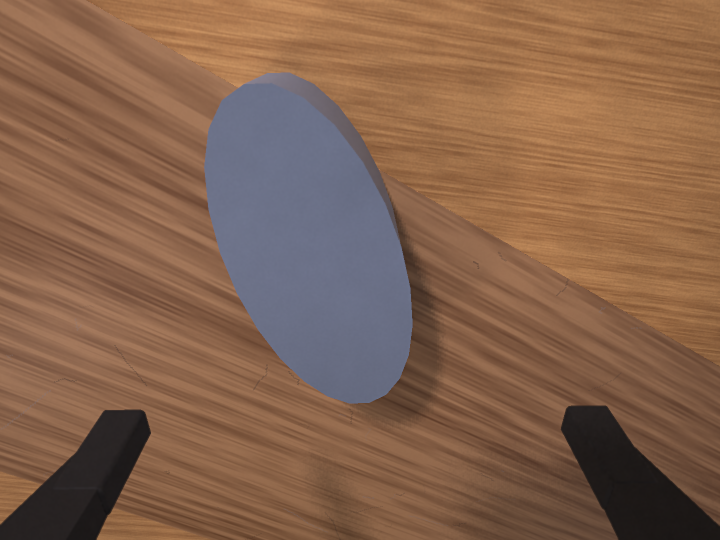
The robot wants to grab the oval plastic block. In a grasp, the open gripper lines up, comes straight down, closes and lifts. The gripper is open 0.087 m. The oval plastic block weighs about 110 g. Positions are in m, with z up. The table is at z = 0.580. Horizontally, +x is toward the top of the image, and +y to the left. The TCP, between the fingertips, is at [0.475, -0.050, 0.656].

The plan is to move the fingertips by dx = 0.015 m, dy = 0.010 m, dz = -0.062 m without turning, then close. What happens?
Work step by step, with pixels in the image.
Open fingertips: [183, 238] and [460, 237]
Their height above the table: 0.014 m
Way in: clear.
The fingers overlap it by 0.018 m from their tips.
Width at the pads: 0.050 m
Once gripped, the pads press on it about 15° from head-on.
Weight: about 110 g
Center of mass: [320, 247], 0.002 m horizontally from the middle of where it's gripped
The pads can hold that.
Answer: It's held firmly, and lifts cleanly.

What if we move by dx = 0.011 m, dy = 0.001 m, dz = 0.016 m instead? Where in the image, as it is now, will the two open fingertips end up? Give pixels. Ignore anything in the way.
[93, 442] and [609, 437]

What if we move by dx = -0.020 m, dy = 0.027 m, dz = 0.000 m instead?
[49, 486] and [429, 482]

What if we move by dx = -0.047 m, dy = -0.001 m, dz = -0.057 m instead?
[240, 399] and [477, 396]
